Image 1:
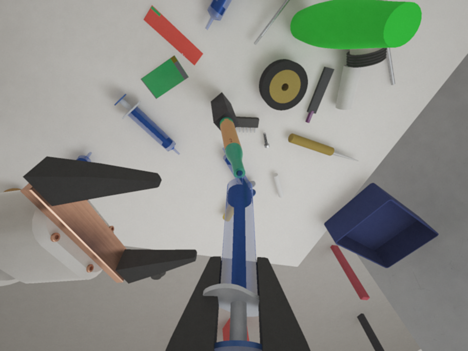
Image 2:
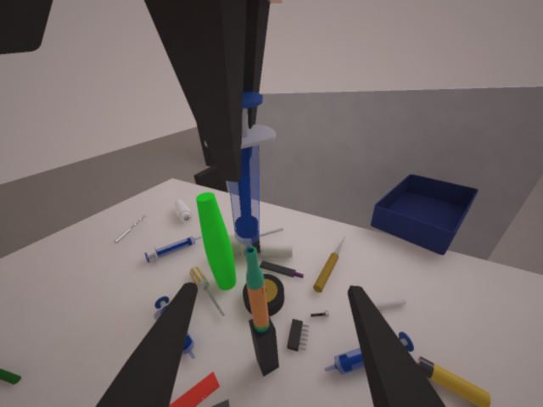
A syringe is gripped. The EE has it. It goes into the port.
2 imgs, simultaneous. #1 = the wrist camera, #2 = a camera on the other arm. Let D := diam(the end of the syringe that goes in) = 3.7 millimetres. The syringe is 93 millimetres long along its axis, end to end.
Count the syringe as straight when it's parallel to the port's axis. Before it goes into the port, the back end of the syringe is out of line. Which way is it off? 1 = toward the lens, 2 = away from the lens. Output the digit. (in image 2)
1
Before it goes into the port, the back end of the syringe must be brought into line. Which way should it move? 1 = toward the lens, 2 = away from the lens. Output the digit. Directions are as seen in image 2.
2
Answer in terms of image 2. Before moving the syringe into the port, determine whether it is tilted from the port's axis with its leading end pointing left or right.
left
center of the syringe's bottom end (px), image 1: (239, 172)
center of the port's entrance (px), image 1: (239, 173)
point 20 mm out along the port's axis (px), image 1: (244, 192)
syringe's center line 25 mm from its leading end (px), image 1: (239, 201)
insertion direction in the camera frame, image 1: [-0.12, -0.55, 0.82]
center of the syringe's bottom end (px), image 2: (248, 248)
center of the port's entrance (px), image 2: (250, 250)
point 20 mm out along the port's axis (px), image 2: (247, 226)
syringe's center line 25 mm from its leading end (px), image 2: (246, 222)
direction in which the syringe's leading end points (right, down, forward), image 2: [-0.02, 0.75, 0.66]
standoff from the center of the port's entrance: 1.1 mm
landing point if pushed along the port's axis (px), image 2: (248, 250)
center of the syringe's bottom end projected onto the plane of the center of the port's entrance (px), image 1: (239, 171)
